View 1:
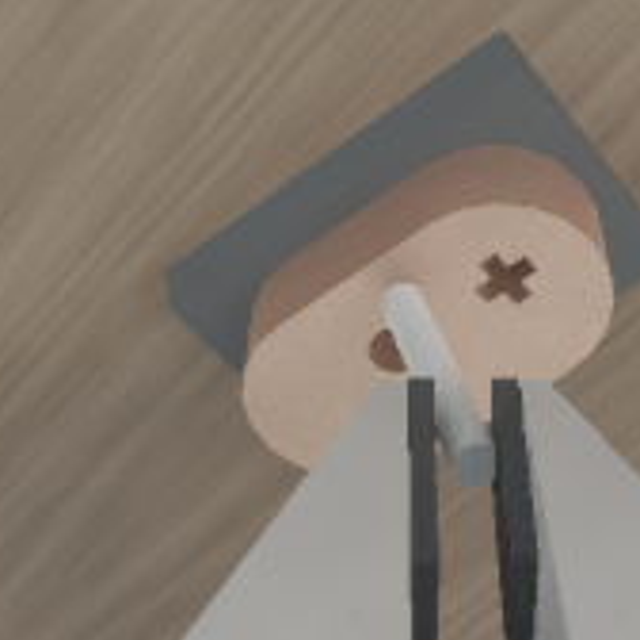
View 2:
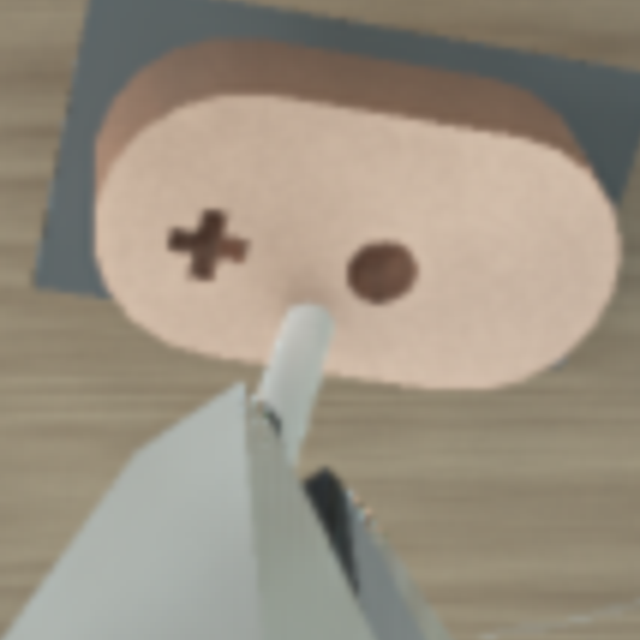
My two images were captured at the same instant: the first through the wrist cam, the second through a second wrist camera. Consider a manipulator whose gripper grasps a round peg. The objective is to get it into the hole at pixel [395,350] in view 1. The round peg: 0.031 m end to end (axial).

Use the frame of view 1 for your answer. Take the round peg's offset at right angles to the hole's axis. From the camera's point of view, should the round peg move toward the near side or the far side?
Toward the far side.

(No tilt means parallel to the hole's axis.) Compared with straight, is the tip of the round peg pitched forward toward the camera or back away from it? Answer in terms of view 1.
The tip is pitched back away from the camera.

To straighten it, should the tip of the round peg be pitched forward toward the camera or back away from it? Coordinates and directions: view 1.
The tip should be pitched forward toward the camera.

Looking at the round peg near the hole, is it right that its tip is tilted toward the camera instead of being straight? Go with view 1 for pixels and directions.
No

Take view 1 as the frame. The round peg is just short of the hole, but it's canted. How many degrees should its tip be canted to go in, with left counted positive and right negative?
-11°

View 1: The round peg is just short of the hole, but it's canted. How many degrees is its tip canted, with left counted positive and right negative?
+11°
